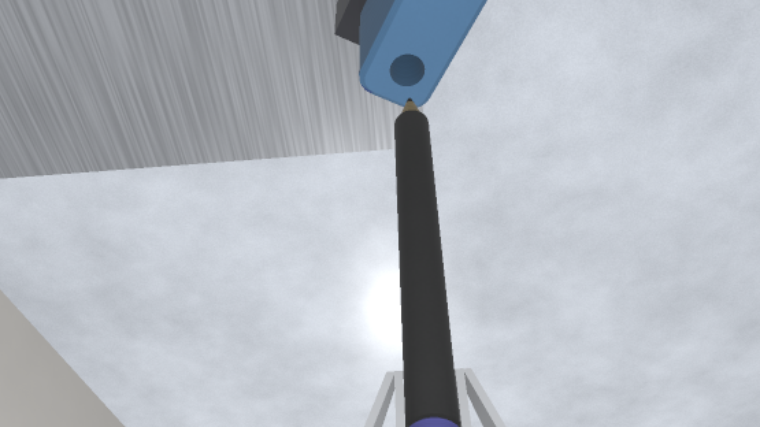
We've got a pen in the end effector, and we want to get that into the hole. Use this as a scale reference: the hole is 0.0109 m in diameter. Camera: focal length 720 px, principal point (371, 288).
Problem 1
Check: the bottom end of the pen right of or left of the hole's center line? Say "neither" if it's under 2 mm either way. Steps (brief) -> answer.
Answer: Leading end at (409, 99), hole at (407, 70)
Gap along the axis ≈ 13.8 mm
Pushed straight in, it lands at (407, 76)
Its miss has a component of 0.1 px right
Scale that way ≈ 3.21 px/mm
Offset = 0.1 / 3.21 = 0.0 mm
=> neither
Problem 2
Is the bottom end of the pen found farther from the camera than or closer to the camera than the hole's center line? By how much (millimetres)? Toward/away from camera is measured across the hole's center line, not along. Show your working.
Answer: Leading end at (409, 99), hole at (407, 70)
Gap along the axis ≈ 13.8 mm
Pushed straight in, it lands at (407, 76)
Its miss has a component of 5.7 px farther from the camera
Scale that way ≈ 2.93 px/mm
Offset = 5.7 / 2.93 = 1.9 mm
=> 1.9 mm farther
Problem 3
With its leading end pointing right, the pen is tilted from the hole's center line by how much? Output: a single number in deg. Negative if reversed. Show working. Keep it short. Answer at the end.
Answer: Leading end at (409, 99)
50 mm back along its center line: (416, 199)
If it were straight, that would be at (418, 203)
The difference has a component of 1.0 px left
At about 4.01 px/mm, that's 1.0 / 4.01 = 0.2 mm
Its rear end leans asin(0.2 / 50) = 0° that way
=> 0
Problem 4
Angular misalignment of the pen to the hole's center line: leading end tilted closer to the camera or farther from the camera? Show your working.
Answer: Leading end at (409, 99)
50 mm back along its center line: (416, 199)
If it were straight, that would be at (418, 203)
The difference has a component of 4.2 px closer to the camera
At about 3.16 px/mm, that's 4.2 / 3.16 = 1.3 mm
Its rear end leans asin(1.3 / 50) = 1° that way, so its leading end points farther from the camera
=> Farther
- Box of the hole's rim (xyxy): [389, 54, 424, 86]
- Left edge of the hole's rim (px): (389, 72)
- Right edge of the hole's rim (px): (424, 68)
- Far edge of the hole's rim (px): (408, 86)
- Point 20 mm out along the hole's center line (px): (410, 104)
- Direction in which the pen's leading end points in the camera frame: [0.00, -0.69, 0.72]
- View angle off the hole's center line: 28°
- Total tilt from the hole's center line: 2°
